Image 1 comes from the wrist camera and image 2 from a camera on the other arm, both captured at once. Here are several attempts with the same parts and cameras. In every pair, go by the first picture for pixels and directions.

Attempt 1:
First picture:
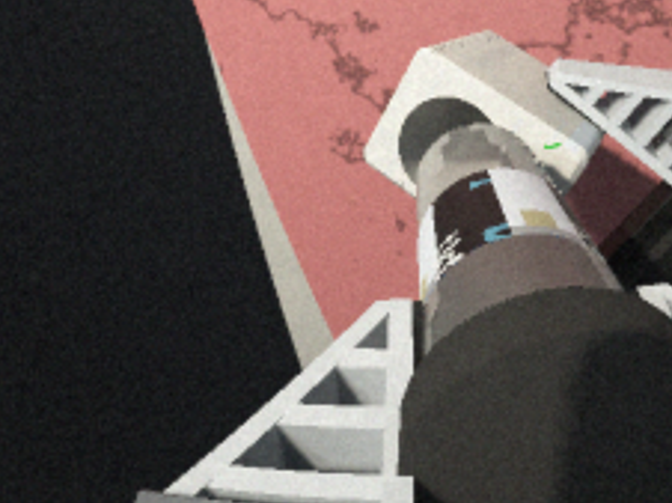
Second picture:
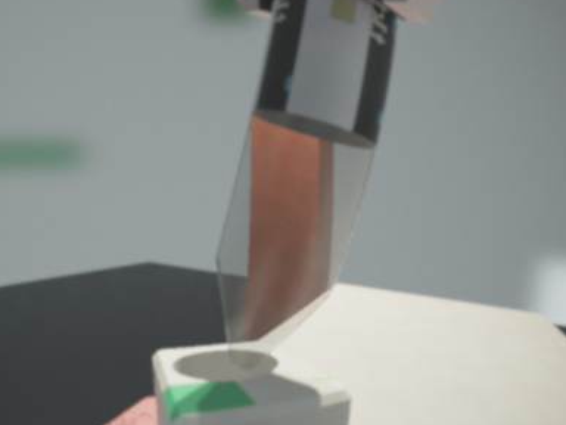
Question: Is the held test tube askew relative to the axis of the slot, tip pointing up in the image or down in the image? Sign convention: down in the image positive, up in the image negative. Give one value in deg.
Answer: -0.3
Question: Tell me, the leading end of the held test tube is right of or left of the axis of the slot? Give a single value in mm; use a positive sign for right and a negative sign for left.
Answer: 6
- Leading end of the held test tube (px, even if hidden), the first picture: [468, 153]
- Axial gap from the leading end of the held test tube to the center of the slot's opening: 2 mm

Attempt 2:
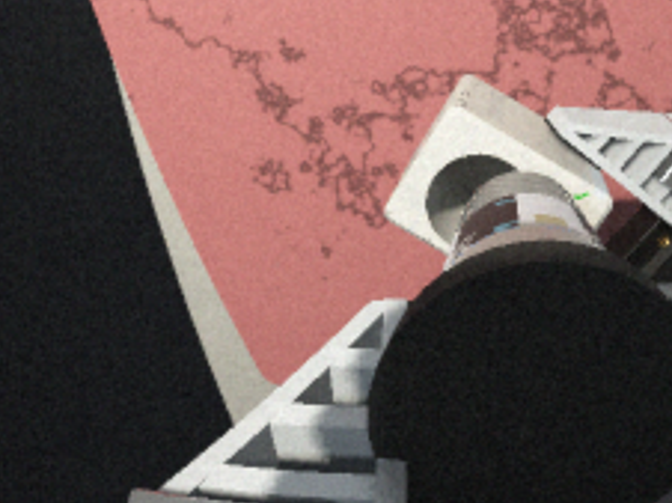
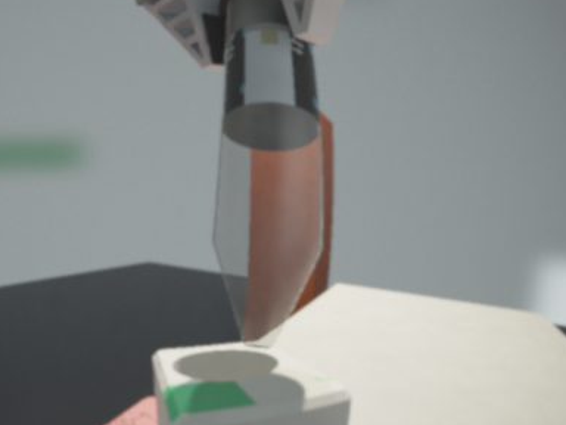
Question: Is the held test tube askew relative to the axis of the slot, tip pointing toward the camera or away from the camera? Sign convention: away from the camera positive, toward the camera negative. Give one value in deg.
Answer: 10.6
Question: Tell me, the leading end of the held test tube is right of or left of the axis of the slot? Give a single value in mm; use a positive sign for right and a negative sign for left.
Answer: 11
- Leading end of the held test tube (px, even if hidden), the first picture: [518, 211]
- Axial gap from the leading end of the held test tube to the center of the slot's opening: 6 mm

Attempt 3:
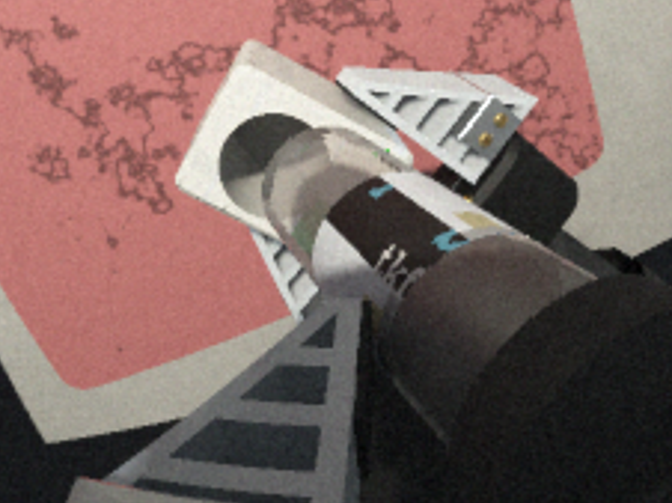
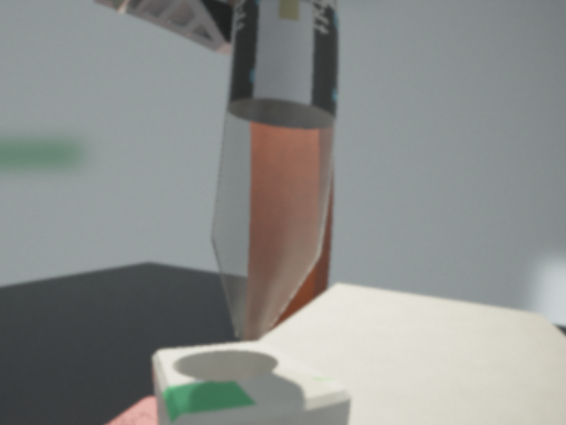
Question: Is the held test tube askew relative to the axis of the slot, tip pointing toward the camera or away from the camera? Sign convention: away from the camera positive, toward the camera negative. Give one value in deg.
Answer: -0.9
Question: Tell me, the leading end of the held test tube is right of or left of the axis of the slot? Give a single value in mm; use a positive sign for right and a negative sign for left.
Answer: 4
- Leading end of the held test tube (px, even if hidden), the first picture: [290, 156]
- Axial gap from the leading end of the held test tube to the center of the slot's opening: 7 mm
